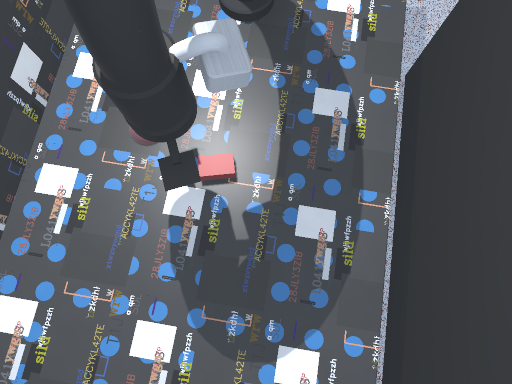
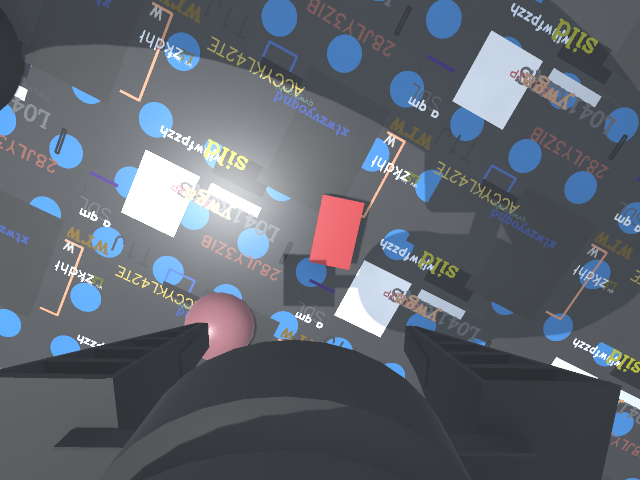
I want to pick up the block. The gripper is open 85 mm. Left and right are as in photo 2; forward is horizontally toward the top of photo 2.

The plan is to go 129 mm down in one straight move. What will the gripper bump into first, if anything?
The table
